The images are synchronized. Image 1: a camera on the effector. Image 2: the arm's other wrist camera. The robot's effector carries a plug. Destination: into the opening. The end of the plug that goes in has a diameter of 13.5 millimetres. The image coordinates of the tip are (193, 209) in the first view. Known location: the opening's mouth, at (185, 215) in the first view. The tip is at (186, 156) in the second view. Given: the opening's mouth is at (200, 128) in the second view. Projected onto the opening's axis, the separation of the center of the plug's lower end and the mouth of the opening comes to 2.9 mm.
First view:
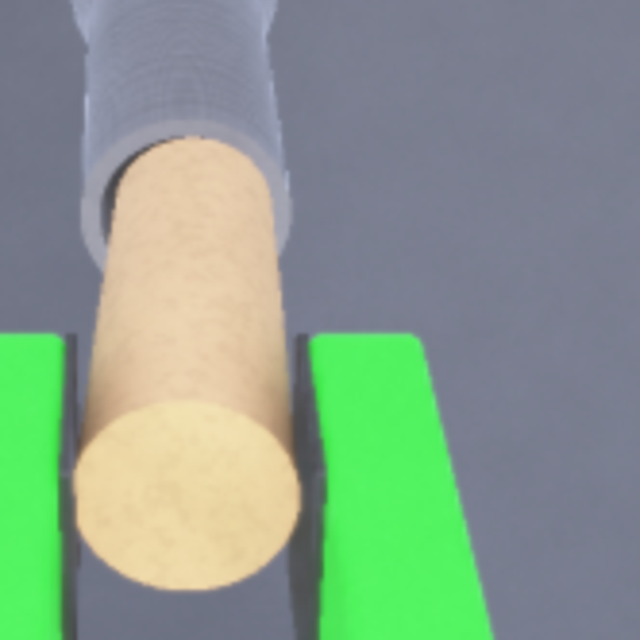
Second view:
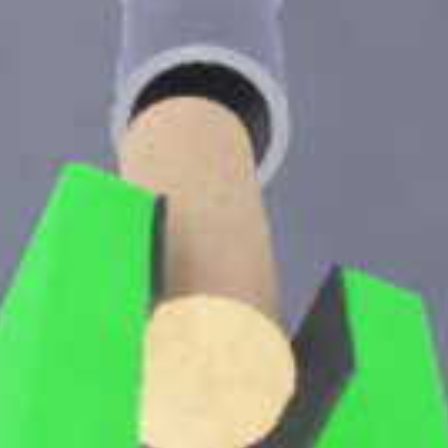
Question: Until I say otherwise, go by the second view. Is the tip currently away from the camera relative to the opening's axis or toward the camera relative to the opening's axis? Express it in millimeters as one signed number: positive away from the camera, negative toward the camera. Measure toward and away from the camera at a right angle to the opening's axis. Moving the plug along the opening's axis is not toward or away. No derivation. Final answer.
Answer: 1.7

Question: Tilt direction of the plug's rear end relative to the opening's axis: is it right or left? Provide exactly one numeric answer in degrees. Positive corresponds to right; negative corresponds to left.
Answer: 2

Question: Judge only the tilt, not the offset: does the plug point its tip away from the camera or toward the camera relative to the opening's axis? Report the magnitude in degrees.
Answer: Toward, 1°

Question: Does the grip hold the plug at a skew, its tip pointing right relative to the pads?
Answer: No

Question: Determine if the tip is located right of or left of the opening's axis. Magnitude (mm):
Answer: Left, 1.3 mm

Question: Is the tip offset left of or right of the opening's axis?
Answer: Left
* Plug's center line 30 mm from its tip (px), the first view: (187, 416)
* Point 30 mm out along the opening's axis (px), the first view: (196, 419)
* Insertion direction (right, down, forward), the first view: [0.00, -0.44, 0.90]
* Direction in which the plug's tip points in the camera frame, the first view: [0.04, -0.44, 0.90]
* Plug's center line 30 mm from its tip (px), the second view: (196, 316)
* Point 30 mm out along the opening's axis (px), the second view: (199, 275)
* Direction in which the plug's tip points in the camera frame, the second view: [-0.04, -0.41, 0.91]
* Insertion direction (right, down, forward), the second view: [0.00, -0.40, 0.92]
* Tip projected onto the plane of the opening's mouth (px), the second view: (186, 144)
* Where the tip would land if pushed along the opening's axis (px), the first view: (192, 192)
